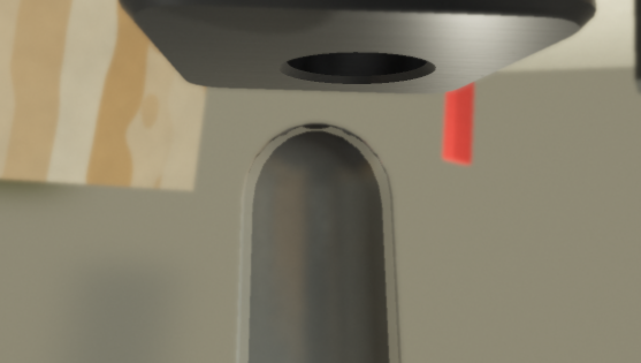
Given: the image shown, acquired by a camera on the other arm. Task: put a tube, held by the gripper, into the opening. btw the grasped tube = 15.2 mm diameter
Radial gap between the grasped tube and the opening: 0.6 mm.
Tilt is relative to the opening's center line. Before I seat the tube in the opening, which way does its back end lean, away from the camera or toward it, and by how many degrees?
Toward the camera, by 8 degrees.

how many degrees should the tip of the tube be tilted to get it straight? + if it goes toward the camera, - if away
+8°

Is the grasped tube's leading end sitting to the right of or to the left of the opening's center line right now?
Left

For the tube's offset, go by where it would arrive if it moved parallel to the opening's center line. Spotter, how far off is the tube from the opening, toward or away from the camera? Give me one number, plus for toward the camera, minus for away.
+6 mm

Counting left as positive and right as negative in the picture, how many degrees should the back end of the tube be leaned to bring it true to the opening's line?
2°

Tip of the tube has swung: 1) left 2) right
1

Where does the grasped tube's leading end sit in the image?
(316, 125)

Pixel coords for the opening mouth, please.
(355, 70)

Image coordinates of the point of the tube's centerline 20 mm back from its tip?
(318, 335)

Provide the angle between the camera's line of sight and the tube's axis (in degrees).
77°

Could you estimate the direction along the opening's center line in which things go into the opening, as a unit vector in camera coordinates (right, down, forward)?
[0.03, -0.98, 0.17]

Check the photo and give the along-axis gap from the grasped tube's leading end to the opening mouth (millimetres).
7 mm

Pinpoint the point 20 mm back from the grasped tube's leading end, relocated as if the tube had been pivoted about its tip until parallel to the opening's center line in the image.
(312, 329)

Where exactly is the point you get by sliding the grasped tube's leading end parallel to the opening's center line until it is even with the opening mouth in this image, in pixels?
(317, 59)
